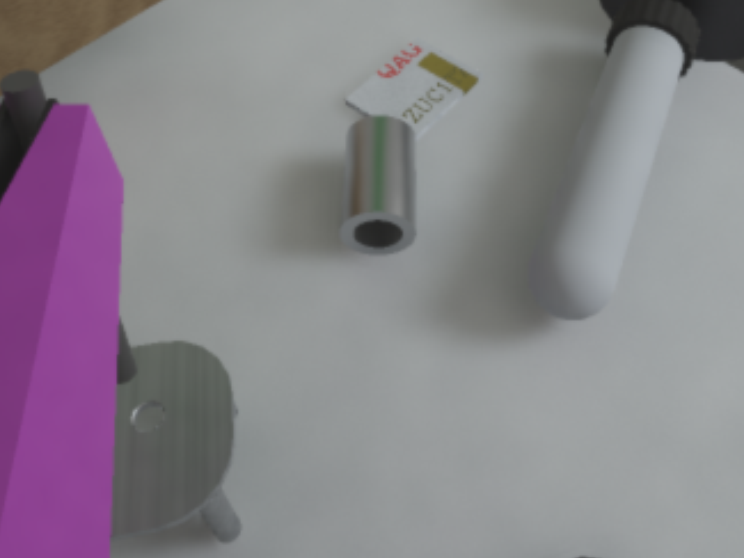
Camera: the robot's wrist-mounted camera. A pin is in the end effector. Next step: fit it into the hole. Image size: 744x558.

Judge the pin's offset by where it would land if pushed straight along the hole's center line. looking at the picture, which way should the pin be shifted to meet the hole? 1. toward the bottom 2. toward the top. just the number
1
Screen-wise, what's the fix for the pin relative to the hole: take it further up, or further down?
Take it further down on the screen.
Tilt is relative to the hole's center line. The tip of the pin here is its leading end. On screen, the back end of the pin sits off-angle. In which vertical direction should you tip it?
Down
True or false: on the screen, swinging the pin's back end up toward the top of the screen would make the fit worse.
True
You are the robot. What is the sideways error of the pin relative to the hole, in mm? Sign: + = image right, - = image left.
-1.9 mm
